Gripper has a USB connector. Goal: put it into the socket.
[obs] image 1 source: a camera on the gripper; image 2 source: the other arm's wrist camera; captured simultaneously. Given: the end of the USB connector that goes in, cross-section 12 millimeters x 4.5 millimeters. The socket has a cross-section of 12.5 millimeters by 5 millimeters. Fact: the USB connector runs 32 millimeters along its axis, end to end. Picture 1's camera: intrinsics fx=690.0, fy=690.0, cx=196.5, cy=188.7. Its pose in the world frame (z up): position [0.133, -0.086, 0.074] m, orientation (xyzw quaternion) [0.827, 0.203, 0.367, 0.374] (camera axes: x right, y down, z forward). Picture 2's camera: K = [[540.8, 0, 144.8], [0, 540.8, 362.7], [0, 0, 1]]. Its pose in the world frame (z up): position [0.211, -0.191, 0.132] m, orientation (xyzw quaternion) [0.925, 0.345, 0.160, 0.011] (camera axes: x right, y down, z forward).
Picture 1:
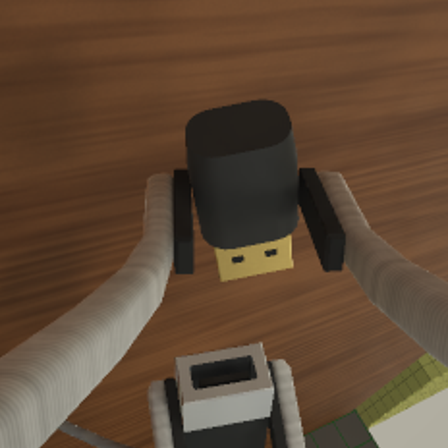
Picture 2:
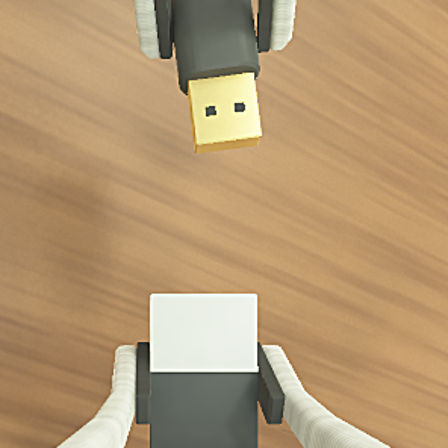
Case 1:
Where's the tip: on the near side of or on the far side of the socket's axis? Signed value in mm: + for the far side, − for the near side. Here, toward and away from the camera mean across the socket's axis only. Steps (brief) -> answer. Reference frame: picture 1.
Picture 1: tip at (253, 264), socket at (223, 372)
Picture 2: tip at (227, 145), socket at (200, 297)
Let g be the gap along the axis, d the offset away from picture 1's camera, and s the offset to the right in picture 1
s ≈ 4.2 mm
In picture 1 it looks 17.5 mm out along the axis: 0.44 g + 0.9 d - 0.03 s = 17.5
In picture 2 it looks 28.0 mm out along the axis: 0.99 g - 0.15 d + 0.03 s = 28.0
Solving: g = 29.0 mm, d = 5.4 mm
Answer: 5.4
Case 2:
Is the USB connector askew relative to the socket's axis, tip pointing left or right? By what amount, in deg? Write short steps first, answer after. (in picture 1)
Tip at (253, 264)
30 mm back along its center line: (239, 140)
If it were straight, that would be at (265, 135)
The difference has a component of 25.9 px left
At about 7.59 px/mm, that's 25.9 / 7.59 = 3.4 mm
Its back end leans asin(3.4 / 30) = 7° that way, so its tip points right
Answer: 7° right
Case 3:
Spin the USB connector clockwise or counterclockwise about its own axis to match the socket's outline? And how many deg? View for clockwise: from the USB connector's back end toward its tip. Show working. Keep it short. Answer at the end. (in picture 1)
Across its tip, its midline runs from (218, 271) to (289, 257)
Matched to the socket, that would run from (218, 272) to (289, 256)
So it's rolled about 2° clockwise
Answer: 2° counterclockwise
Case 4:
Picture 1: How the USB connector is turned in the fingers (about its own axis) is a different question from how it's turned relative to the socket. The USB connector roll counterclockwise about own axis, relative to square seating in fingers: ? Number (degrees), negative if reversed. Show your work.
Across its tip, its midline runs from (218, 271) to (289, 257)
Square in the fingers, that would run from (217, 267) to (290, 260)
So it's rolled about 7° counterclockwise
Answer: 7
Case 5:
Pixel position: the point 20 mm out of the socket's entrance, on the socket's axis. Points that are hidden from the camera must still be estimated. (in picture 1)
(225, 319)
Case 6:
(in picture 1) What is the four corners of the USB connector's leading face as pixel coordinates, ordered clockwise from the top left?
(216, 260), (286, 246), (292, 268), (220, 282)
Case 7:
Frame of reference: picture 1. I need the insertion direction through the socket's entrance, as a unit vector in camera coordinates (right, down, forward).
[0.01, 0.65, 0.76]
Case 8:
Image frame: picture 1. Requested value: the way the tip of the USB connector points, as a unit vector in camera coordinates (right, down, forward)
[0.13, 0.63, 0.77]
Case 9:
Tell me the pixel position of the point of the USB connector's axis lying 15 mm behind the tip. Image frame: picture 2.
(217, 66)
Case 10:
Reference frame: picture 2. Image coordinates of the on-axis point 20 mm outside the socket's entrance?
(200, 185)
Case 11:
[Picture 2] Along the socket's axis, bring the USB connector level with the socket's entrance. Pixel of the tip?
(228, 301)
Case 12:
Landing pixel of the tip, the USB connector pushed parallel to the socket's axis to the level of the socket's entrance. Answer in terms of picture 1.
(246, 348)
